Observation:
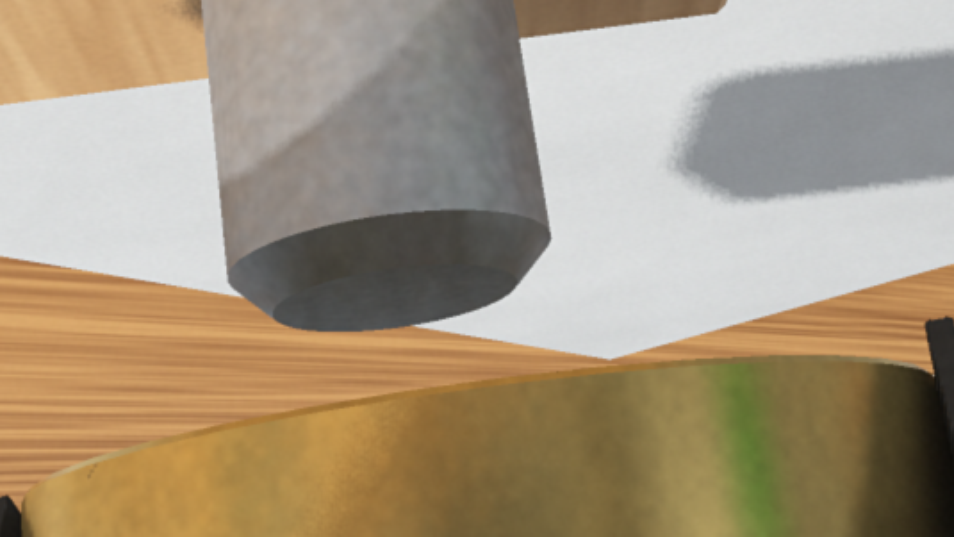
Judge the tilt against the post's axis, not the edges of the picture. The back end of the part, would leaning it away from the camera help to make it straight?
No
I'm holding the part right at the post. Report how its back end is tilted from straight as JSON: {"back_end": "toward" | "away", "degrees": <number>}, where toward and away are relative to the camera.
{"back_end": "away", "degrees": 2}
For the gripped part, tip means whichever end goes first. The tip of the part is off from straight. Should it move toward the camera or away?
away
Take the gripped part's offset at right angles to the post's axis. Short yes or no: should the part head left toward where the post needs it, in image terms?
Yes
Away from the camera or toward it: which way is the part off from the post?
toward
